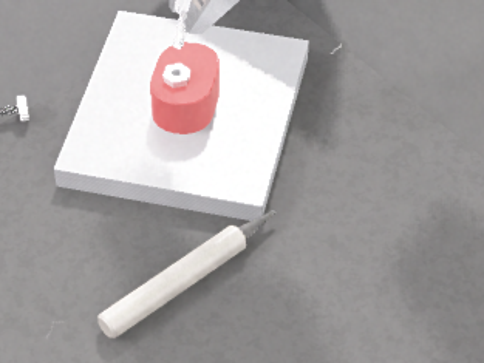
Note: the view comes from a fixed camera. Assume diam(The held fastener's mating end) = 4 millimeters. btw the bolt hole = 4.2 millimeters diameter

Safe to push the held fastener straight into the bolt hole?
Not yet. Swing the held fastener's back end 12 degrees left and 5 degrees away from the camera, pivoting on its tip. Shift the held fastener 0.8 mm left and 0.7 mm away from the camera. Then slide it straight in.
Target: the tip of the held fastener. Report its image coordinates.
(177, 44)
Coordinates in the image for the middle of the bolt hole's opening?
(176, 72)
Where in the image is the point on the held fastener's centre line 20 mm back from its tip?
(188, 5)
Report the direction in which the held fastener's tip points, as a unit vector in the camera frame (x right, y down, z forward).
[-0.20, 0.48, 0.86]
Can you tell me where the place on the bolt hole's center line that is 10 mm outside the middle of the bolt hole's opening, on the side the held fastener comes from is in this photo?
(175, 52)
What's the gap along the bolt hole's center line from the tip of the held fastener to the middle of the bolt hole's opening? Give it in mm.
14.4 mm
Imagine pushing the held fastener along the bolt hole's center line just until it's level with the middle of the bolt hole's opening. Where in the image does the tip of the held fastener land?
(179, 74)
